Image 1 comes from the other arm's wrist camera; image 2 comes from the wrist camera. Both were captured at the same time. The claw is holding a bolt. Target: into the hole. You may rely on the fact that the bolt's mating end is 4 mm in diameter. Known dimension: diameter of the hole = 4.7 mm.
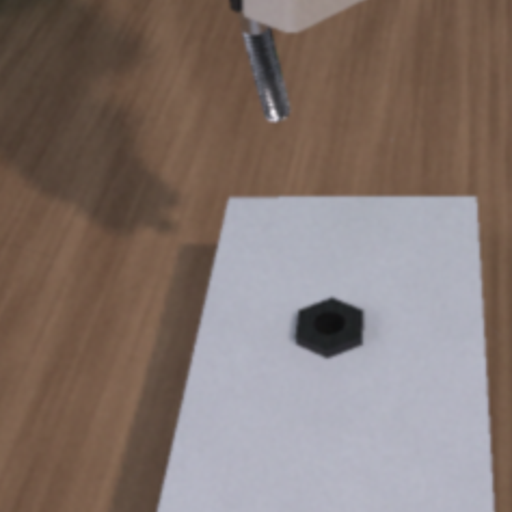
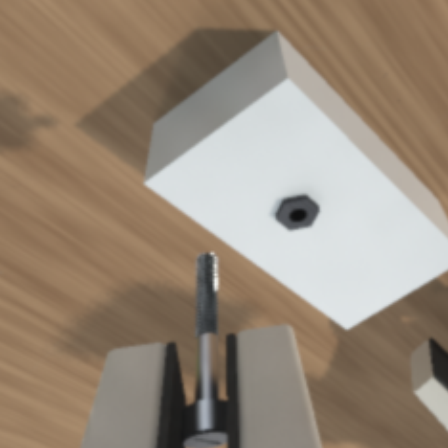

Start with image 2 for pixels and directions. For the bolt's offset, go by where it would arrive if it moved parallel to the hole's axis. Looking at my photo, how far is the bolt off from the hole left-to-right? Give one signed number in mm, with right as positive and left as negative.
-20.2 mm
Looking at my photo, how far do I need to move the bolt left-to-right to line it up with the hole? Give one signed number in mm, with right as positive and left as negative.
+20.2 mm
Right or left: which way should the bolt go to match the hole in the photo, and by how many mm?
Right, 20.2 mm
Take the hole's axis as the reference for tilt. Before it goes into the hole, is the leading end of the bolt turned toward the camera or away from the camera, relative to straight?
toward
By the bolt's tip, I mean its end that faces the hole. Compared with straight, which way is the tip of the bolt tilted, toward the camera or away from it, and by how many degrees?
Toward the camera, 9°
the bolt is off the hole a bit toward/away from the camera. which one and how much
toward, 14.3 mm
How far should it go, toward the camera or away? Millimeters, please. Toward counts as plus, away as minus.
-14.3 mm
